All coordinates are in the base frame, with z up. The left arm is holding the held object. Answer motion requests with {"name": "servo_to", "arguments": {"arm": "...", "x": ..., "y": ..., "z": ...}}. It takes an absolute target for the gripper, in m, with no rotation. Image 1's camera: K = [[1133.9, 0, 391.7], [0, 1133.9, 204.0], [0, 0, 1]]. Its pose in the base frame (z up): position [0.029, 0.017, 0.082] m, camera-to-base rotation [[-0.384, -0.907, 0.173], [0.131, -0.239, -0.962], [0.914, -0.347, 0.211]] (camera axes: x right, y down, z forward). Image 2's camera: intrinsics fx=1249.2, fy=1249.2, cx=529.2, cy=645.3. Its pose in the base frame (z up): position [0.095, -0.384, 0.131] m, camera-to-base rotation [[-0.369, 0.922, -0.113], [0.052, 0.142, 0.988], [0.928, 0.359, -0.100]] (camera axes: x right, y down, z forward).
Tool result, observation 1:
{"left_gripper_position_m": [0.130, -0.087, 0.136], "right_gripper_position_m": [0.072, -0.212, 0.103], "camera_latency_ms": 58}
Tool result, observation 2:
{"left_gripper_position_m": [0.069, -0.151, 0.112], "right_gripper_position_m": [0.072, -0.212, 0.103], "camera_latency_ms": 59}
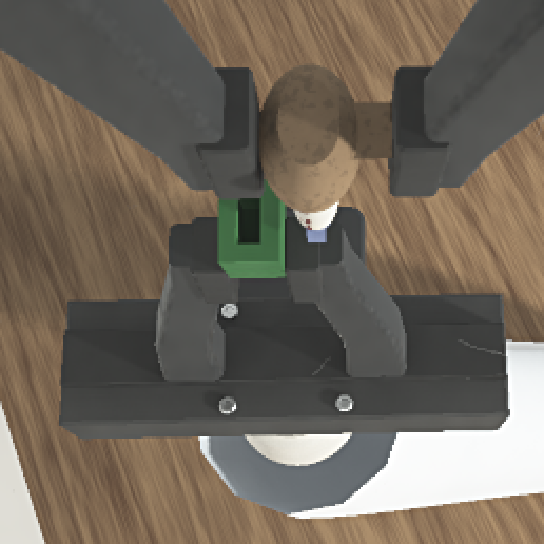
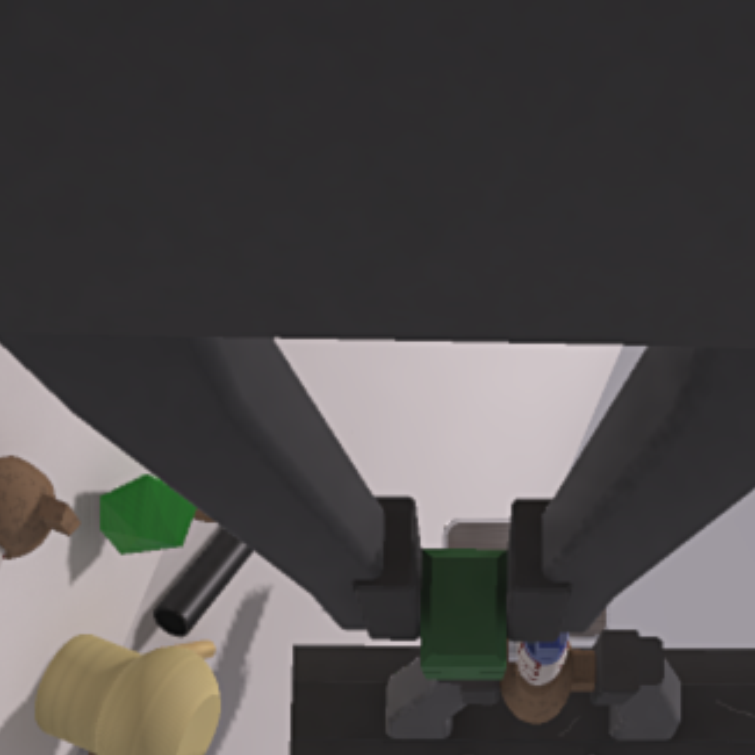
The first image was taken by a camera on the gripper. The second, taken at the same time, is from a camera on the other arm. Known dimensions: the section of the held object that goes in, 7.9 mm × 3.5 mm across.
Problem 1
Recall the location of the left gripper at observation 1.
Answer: [0.130, -0.087, 0.136]

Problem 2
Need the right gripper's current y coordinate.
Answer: -0.212 m

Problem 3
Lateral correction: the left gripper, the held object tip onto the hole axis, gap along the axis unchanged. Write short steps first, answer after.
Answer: Now at [0.069, -0.151, 0.112]
Move by [0.005, -0.001, -0.012]
x: 0.069 + 0.005 = 0.074
y: -0.151 - 0.001 = -0.152
z: 0.112 - 0.012 = 0.100
So: {"name": "servo_to", "arguments": {"arm": "left", "x": 0.074, "y": -0.152, "z": 0.100}}
